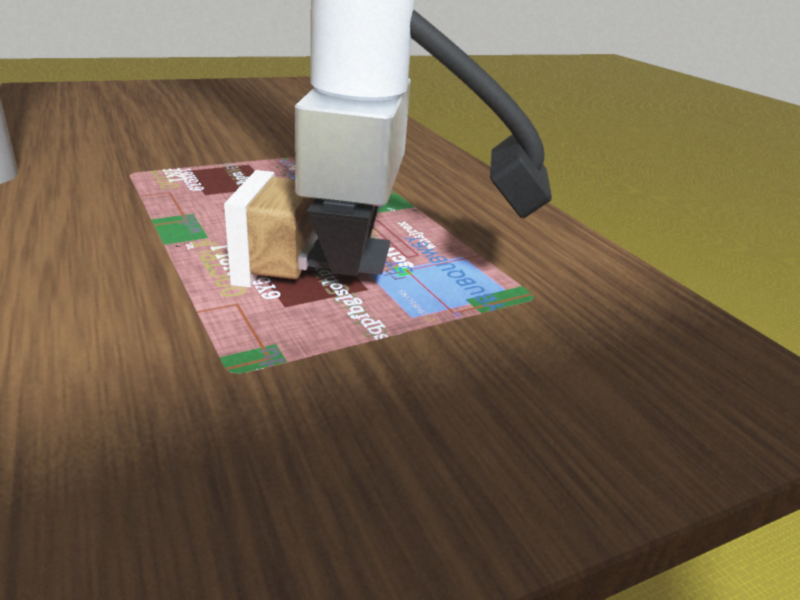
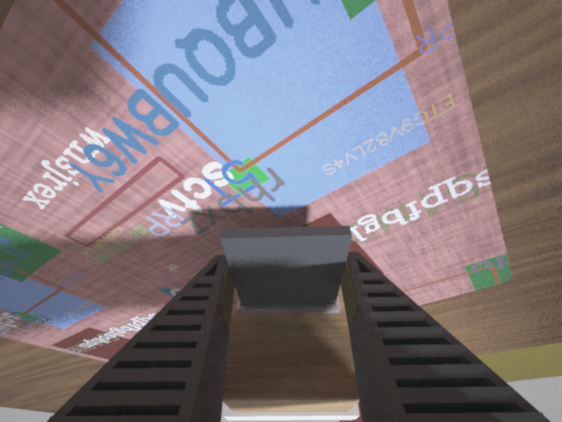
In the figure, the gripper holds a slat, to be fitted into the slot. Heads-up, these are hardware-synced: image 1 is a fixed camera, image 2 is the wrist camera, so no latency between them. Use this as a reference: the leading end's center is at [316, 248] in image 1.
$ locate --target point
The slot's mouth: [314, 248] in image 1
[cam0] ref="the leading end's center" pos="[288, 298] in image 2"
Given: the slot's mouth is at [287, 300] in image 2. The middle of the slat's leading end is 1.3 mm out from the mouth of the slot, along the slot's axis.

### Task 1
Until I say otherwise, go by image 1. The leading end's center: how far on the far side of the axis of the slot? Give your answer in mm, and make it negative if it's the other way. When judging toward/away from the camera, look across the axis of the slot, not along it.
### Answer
-0.3
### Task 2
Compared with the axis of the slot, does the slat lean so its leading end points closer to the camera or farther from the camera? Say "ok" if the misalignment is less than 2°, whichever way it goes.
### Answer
ok
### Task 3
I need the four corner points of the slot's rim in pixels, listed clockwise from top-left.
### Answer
[321, 231], [321, 238], [307, 266], [307, 259]
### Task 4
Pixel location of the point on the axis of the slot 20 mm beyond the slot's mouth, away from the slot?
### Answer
[341, 251]
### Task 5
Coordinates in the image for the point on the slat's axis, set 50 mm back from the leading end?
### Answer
[384, 256]
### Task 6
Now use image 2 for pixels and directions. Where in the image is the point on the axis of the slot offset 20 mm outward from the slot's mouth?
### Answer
[287, 279]
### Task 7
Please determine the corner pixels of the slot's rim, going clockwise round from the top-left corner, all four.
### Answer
[240, 295], [334, 293], [335, 304], [239, 306]
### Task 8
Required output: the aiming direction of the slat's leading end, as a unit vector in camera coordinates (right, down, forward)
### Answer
[0.04, 0.70, 0.71]
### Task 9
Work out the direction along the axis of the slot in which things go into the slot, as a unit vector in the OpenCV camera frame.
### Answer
[0.03, 0.70, 0.72]
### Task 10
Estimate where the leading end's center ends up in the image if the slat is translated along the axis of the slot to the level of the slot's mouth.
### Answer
[288, 300]
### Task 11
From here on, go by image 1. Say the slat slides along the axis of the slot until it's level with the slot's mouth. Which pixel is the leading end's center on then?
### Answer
[314, 248]
